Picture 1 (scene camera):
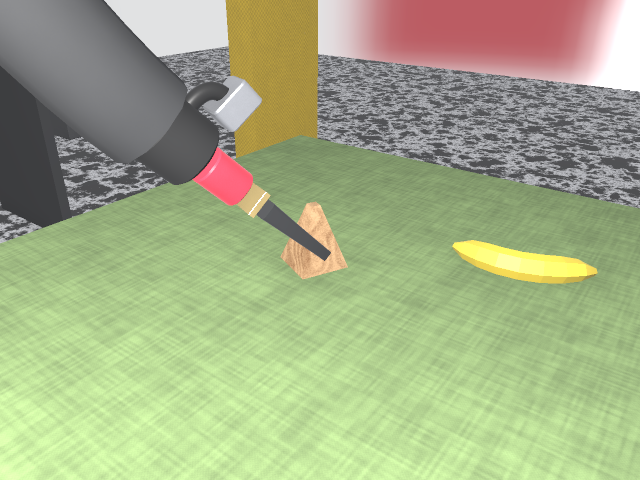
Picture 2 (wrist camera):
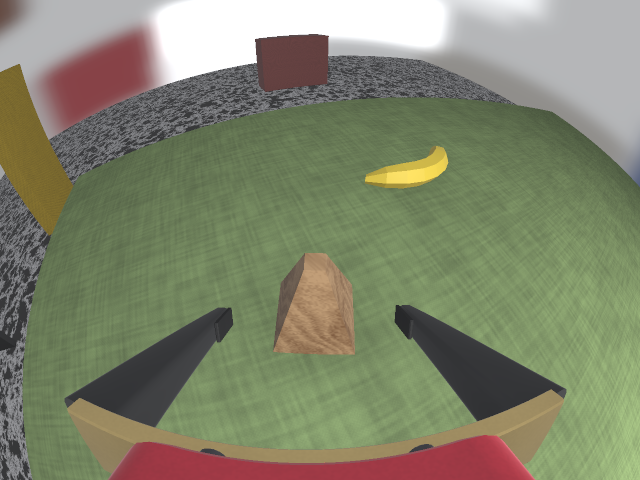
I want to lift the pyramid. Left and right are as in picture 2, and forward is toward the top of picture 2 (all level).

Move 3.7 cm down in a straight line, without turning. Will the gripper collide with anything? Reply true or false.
true
